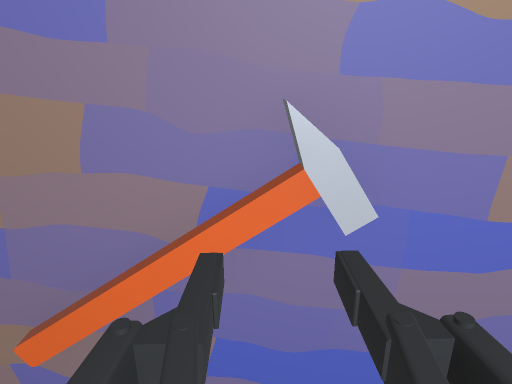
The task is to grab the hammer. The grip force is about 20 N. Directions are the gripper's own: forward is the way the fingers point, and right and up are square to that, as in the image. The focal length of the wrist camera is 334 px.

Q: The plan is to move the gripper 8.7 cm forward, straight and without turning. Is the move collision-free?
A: No.

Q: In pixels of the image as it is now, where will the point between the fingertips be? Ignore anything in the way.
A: [267, 192]

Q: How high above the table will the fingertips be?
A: 0.8 cm

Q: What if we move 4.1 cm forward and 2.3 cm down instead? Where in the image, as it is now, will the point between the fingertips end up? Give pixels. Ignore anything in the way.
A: [271, 264]

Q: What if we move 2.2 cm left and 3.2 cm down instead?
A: [223, 337]
